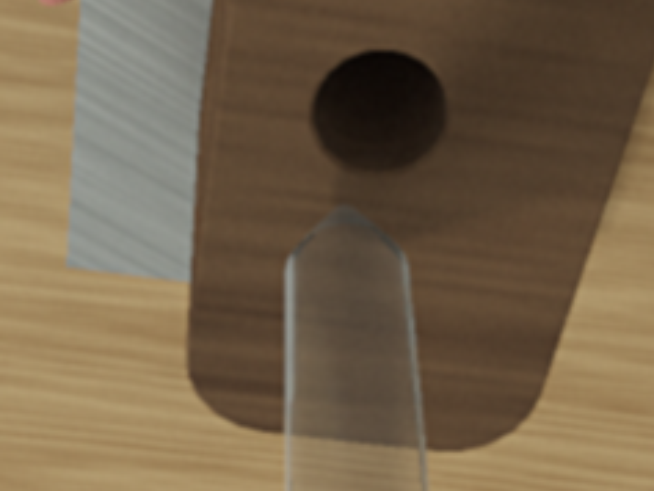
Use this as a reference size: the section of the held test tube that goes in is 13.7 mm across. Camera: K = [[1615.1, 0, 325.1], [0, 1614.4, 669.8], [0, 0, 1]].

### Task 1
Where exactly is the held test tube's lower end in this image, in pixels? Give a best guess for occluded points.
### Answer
(344, 217)

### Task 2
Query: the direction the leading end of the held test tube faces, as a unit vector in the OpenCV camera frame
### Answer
[-0.02, -0.73, 0.68]

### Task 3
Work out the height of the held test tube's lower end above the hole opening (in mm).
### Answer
2

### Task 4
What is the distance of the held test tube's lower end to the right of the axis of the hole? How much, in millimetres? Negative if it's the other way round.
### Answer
-5

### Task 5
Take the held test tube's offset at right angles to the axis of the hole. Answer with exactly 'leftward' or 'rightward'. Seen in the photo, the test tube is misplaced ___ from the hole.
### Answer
leftward

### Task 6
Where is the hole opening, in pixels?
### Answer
(380, 114)

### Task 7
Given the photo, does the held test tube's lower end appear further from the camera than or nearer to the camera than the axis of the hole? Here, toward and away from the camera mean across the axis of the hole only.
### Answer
further

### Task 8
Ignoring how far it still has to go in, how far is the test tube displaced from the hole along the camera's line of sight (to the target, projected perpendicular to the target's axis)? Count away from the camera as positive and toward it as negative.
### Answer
+11 mm

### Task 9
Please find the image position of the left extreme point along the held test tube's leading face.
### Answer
(329, 218)

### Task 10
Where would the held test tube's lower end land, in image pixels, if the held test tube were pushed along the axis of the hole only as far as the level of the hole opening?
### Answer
(343, 207)

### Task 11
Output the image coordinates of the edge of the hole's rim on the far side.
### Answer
(383, 174)

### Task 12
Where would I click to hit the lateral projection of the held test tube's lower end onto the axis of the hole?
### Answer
(381, 125)

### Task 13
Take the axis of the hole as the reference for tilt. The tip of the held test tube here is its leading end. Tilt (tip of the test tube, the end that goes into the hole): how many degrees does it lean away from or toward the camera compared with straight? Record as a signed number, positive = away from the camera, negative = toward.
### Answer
2°

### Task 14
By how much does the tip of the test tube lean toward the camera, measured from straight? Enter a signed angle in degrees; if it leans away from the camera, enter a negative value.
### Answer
-2°
